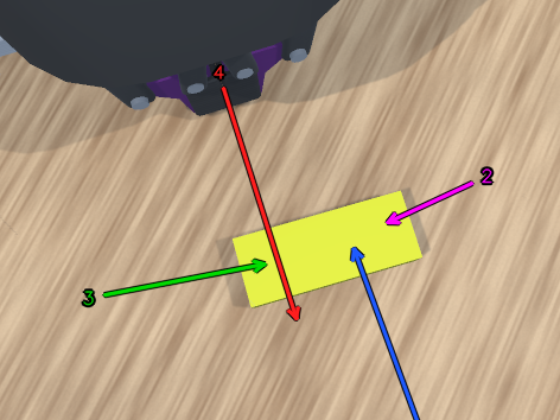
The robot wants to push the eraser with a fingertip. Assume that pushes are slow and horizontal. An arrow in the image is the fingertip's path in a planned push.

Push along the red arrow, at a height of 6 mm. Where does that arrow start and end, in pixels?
From [223, 88] to [296, 318]

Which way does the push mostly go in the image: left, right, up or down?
down

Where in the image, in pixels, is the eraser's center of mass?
[326, 250]

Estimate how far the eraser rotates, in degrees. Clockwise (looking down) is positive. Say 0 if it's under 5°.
-54
